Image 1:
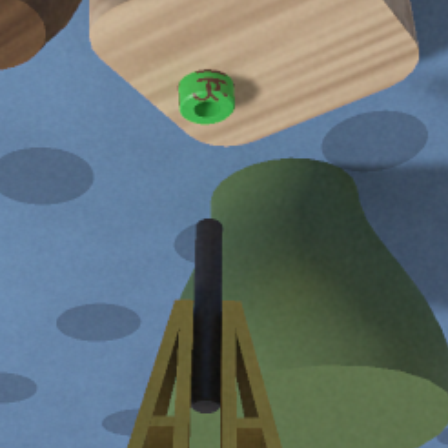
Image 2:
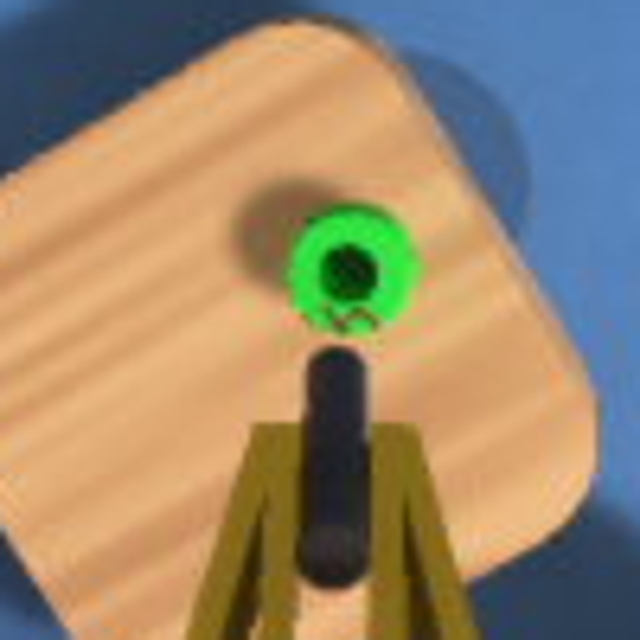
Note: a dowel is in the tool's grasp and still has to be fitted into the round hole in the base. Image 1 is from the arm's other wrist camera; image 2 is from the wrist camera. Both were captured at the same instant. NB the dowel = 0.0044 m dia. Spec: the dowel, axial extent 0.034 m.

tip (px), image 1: [209, 225]
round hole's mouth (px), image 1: [207, 109]
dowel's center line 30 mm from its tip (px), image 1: [206, 385]
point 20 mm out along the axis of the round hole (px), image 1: [214, 206]
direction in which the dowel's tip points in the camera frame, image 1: [0.03, -0.81, 0.59]
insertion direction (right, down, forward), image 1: [-0.05, -0.87, 0.49]
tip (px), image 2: [336, 374]
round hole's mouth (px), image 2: [347, 274]
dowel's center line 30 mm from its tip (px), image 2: [333, 536]
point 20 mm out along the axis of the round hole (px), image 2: [326, 324]
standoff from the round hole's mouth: 25 mm
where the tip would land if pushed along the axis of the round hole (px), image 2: [363, 306]
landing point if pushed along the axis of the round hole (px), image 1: [200, 101]
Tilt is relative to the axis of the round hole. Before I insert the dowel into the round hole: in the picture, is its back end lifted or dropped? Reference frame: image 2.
Dropped
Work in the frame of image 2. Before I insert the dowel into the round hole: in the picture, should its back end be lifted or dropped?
Lifted
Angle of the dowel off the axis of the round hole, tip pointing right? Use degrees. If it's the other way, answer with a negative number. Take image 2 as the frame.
-4
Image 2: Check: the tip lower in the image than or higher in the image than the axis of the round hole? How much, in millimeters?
lower, 2 mm
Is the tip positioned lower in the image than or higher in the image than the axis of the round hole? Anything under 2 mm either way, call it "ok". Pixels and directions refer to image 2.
lower
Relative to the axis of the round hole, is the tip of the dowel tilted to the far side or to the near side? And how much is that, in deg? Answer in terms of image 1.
far side, 7°
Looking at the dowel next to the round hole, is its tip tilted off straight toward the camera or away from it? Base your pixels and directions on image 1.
Its tip is tilted off away from the camera.
